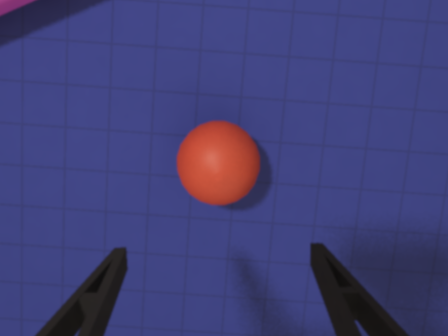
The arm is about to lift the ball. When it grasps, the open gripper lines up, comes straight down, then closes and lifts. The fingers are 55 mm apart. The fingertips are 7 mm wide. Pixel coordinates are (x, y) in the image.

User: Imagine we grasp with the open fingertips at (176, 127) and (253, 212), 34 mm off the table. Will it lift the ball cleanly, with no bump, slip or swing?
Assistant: No.
